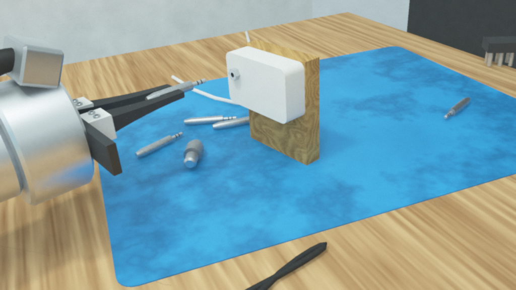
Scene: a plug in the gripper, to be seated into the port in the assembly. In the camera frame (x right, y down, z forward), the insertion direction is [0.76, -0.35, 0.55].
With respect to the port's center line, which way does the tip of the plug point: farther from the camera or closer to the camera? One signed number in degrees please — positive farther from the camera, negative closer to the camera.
0
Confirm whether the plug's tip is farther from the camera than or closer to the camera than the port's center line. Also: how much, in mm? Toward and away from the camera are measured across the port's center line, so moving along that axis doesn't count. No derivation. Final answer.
1.5 mm closer
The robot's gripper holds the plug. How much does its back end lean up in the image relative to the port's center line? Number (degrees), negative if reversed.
0
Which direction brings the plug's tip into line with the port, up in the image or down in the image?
Down
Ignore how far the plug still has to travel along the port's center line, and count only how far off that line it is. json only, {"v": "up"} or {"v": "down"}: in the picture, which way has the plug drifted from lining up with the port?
{"v": "up"}
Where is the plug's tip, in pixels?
x=205, y=80
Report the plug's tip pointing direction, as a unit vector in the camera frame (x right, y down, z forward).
[0.76, -0.35, 0.55]
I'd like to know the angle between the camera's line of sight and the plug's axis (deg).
60
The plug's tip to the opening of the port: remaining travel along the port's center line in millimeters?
27.0 mm
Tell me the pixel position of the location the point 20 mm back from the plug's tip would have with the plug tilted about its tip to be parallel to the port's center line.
x=184, y=87
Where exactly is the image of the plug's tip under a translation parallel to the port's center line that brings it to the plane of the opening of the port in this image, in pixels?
x=232, y=71
